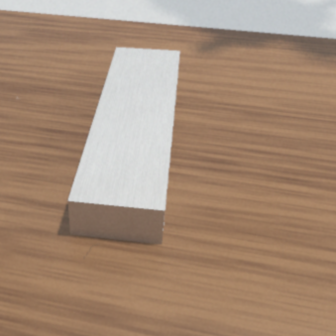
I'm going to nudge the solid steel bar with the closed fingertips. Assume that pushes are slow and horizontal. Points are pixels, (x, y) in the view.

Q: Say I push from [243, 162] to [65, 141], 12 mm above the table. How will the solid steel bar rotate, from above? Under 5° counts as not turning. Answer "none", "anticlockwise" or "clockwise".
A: clockwise
